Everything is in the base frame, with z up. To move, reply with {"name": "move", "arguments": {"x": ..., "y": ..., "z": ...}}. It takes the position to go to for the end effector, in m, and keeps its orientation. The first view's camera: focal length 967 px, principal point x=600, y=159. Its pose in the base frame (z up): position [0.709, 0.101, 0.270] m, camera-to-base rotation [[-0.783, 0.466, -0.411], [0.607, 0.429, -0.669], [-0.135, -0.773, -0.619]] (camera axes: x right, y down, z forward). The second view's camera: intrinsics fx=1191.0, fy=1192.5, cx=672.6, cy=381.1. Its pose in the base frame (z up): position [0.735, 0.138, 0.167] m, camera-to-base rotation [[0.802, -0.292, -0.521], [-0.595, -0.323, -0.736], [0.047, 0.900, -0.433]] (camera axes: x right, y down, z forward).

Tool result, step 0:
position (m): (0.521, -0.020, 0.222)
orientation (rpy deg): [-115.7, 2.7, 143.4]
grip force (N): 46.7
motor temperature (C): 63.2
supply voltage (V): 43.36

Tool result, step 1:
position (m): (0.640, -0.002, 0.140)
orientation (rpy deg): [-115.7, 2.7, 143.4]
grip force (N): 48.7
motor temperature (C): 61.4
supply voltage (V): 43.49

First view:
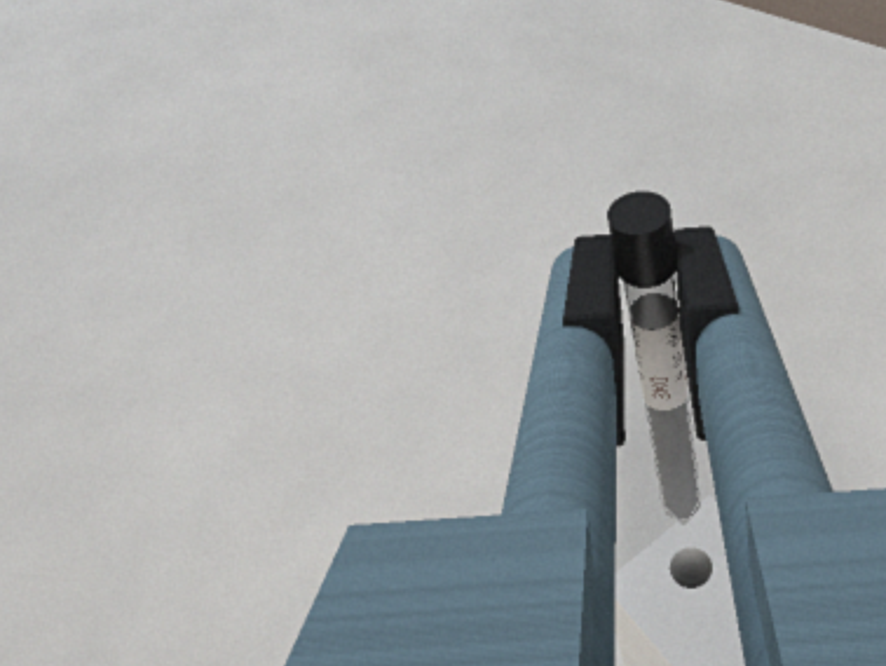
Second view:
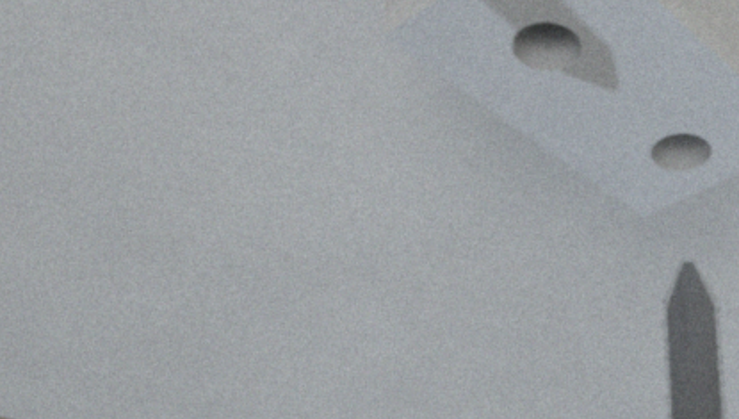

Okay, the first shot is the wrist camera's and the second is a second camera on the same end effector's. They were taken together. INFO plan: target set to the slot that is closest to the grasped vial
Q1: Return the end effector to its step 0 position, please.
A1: {"name": "move", "arguments": {"x": 0.521, "y": -0.020, "z": 0.222}}
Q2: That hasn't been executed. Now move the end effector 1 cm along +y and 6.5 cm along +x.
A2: {"name": "move", "arguments": {"x": 0.705, "y": 0.008, "z": 0.140}}
